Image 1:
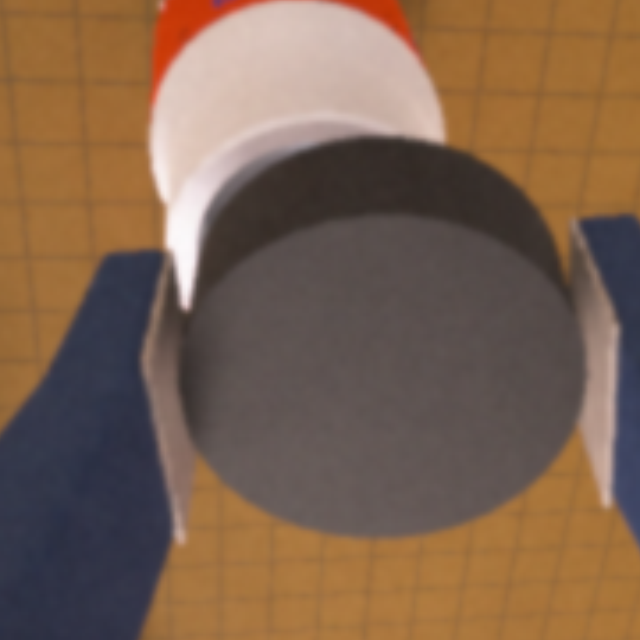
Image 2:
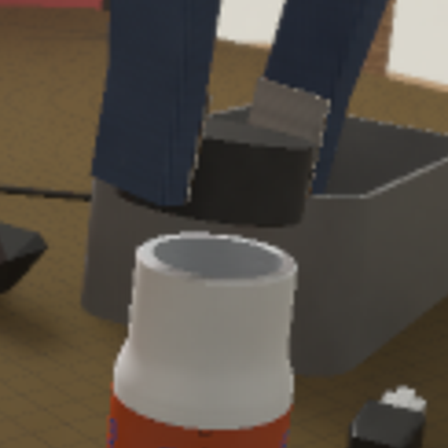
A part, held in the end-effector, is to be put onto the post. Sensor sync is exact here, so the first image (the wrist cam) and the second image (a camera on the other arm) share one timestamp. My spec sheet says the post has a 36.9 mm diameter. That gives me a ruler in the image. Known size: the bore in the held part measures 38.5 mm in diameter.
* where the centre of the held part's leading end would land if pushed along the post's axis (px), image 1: (366, 244)
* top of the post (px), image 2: (217, 256)
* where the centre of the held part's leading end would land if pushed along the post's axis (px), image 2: (202, 261)
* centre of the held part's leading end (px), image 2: (208, 204)
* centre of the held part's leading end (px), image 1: (380, 301)
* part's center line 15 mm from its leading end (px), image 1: (384, 380)
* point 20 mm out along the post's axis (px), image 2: (227, 171)
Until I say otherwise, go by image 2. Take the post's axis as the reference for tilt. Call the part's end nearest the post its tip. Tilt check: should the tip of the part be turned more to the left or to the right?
right
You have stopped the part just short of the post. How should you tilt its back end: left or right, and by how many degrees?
Left, 3°
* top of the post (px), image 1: (319, 253)
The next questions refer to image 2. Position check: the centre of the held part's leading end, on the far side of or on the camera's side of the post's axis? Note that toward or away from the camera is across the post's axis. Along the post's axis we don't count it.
camera's side
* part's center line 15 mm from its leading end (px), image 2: (219, 138)
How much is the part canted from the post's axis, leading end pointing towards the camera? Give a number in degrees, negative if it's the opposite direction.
5
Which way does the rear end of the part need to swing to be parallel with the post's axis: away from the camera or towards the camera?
towards
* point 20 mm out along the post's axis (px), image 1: (336, 345)
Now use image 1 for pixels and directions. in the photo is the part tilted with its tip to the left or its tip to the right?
right
